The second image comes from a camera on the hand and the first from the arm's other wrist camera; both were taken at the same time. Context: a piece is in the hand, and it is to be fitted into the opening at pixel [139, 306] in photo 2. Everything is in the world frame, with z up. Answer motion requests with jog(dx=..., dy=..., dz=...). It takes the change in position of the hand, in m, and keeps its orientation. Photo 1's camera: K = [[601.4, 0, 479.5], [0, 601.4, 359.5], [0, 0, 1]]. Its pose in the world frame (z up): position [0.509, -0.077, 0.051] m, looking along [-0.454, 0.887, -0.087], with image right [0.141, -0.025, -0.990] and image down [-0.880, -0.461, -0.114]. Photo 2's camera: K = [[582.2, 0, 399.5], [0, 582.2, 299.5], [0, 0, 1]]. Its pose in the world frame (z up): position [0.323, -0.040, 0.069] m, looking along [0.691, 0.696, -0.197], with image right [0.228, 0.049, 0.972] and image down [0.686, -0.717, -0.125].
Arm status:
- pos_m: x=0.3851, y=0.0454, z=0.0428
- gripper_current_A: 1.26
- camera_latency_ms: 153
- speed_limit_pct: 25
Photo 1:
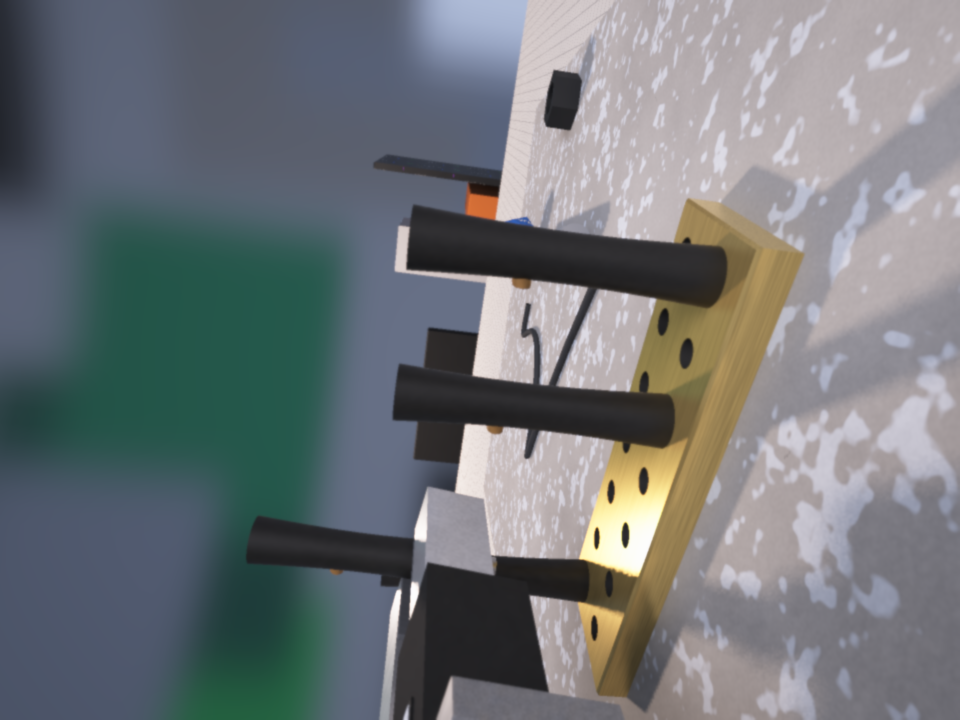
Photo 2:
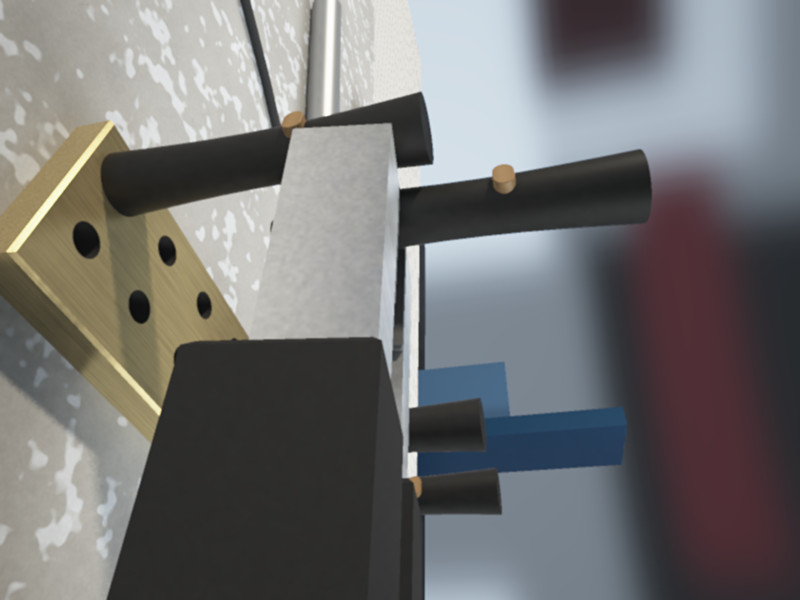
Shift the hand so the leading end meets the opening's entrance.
jog(dx=0.0062, dy=-0.0079, dz=-0.0293)
